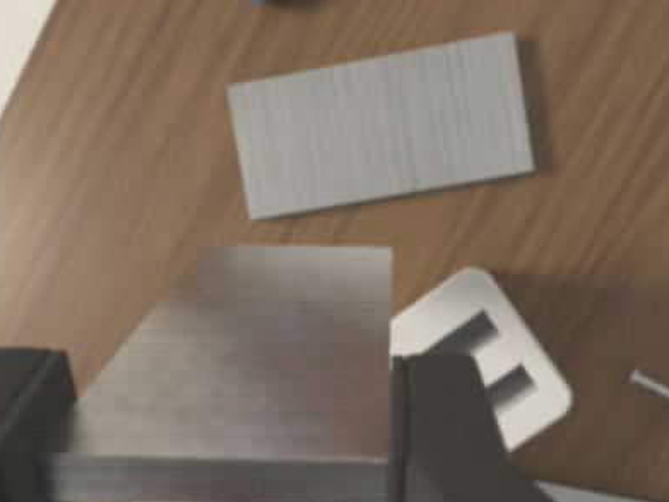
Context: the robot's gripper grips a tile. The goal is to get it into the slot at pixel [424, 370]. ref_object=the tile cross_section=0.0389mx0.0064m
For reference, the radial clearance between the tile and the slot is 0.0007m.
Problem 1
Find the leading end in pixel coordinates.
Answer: (299, 260)
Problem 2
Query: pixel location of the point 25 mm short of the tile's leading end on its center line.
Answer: (283, 300)
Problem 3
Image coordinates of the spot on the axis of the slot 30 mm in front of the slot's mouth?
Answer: (417, 391)
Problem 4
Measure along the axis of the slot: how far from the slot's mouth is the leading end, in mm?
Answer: Hard to tell when looking along the axis: roughly 17 to 37 mm. A look from the side would help.
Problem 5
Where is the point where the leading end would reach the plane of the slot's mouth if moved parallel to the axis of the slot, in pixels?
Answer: (318, 260)
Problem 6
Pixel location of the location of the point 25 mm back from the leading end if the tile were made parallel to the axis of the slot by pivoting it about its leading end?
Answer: (270, 259)
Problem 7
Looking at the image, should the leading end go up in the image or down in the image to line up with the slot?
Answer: Down
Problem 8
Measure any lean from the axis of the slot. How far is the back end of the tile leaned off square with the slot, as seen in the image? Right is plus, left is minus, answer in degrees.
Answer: 4.6°
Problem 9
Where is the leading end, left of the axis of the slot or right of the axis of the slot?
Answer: Left
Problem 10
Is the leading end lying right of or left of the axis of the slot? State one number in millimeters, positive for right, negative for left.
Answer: -25.5
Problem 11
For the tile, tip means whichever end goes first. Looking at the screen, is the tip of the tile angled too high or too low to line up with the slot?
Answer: Too high
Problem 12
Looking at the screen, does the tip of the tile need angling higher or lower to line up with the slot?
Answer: Lower
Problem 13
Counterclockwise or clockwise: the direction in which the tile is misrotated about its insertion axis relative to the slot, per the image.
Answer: clockwise
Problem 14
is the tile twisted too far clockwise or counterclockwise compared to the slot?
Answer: clockwise
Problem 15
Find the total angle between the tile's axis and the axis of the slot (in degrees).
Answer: 17.9
